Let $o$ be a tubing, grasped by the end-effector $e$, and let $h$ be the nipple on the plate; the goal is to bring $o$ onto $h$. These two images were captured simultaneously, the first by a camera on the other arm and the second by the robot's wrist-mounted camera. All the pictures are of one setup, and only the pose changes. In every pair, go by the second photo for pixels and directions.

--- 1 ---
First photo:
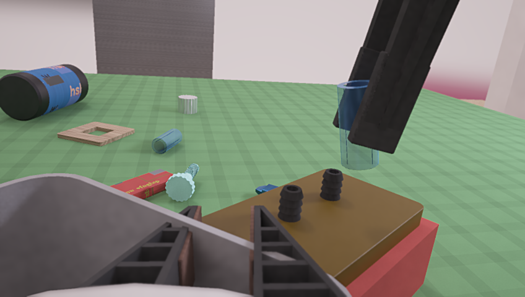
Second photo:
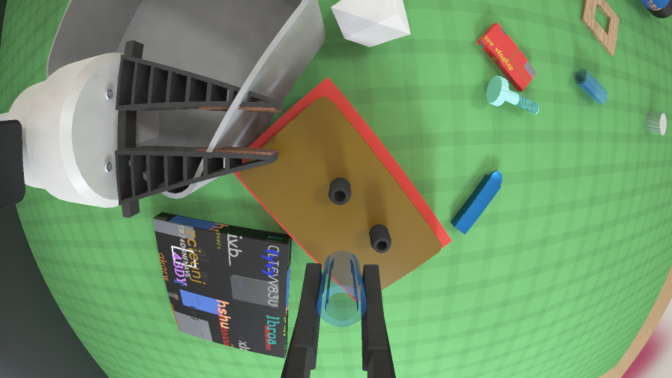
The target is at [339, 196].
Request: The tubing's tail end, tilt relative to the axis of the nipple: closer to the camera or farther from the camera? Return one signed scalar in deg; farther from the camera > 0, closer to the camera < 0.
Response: -11
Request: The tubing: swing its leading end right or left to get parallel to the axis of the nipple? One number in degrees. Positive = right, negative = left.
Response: 0
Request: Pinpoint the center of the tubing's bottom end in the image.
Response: [341, 267]

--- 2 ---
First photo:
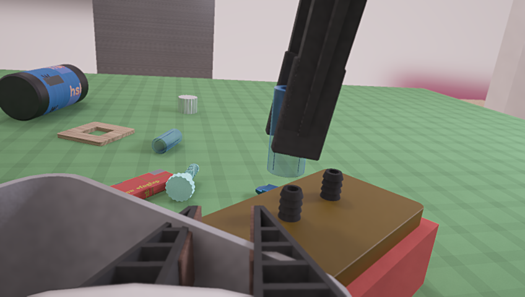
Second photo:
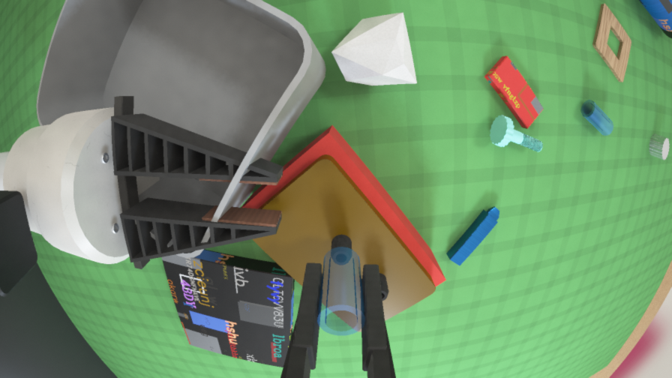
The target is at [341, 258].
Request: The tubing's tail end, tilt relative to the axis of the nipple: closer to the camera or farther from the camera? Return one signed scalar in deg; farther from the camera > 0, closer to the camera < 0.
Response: 0
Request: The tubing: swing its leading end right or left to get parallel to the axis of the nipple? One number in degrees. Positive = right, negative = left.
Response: +1
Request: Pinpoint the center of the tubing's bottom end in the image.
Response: [341, 261]

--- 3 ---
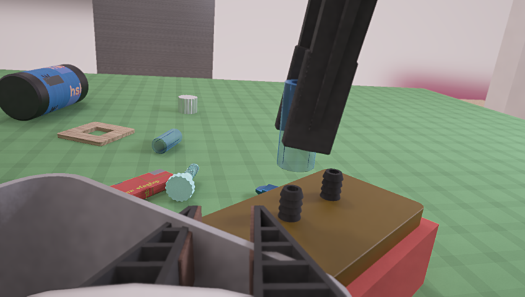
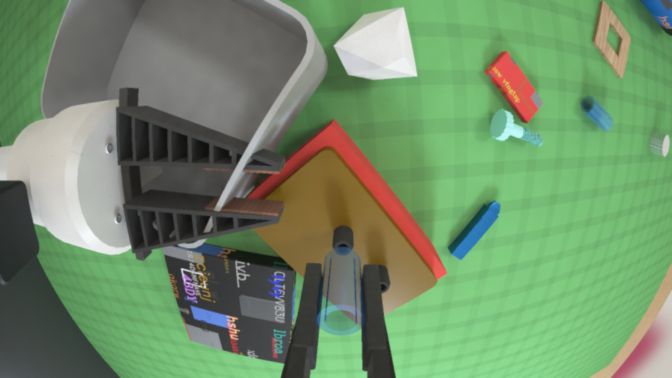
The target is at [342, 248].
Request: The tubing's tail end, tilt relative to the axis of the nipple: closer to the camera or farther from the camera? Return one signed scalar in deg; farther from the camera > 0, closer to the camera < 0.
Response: 0
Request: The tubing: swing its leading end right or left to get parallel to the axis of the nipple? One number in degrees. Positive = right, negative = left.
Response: 0
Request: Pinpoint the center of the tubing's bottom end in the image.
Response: [342, 261]

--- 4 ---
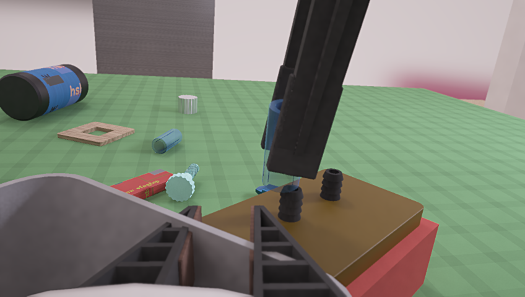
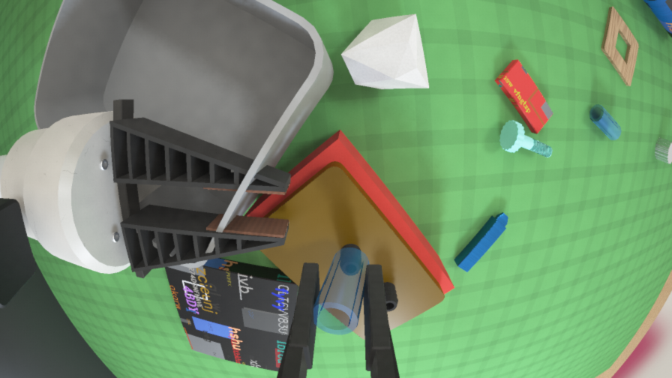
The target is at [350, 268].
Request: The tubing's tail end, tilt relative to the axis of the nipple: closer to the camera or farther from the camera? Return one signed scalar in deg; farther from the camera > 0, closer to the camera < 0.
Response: -1
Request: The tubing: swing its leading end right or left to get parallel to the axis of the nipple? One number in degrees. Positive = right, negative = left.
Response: -10
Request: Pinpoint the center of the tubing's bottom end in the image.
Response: [351, 262]

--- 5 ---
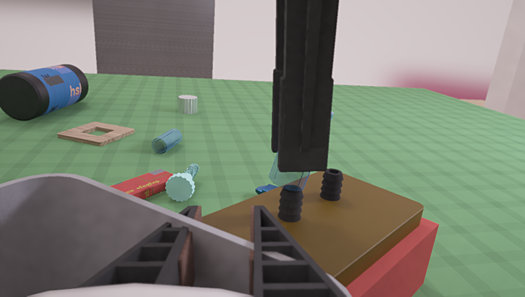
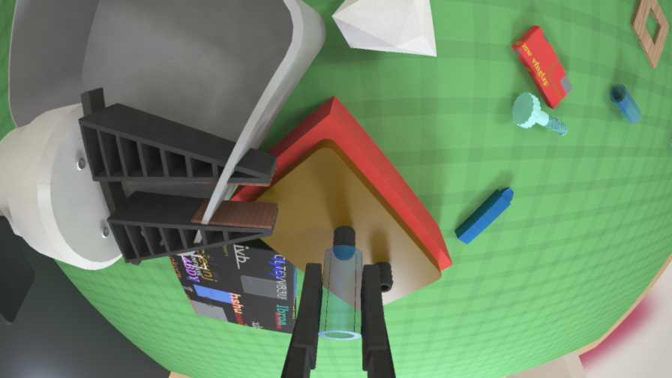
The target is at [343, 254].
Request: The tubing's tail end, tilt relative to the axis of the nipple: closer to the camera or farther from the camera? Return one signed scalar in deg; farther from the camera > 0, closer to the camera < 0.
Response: +14
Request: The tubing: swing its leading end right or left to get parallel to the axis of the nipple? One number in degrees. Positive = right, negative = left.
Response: -1
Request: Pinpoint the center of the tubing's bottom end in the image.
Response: [343, 254]

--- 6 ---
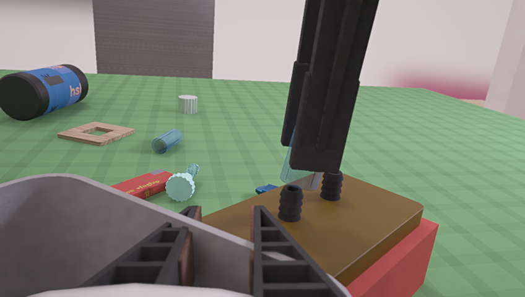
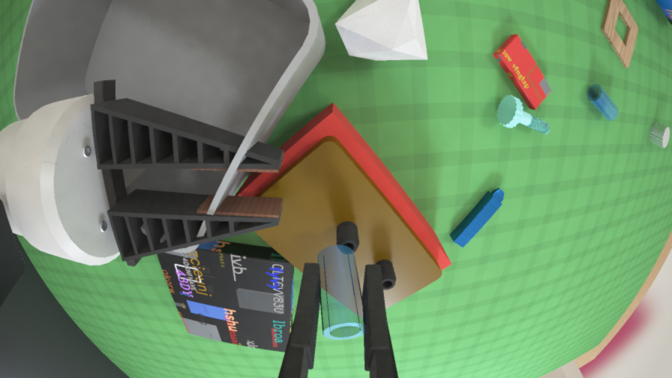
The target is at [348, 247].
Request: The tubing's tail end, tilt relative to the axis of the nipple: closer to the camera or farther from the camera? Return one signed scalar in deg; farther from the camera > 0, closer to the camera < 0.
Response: +12
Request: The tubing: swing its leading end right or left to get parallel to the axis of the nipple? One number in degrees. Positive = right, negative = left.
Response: +5
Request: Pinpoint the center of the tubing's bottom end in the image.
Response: [335, 256]
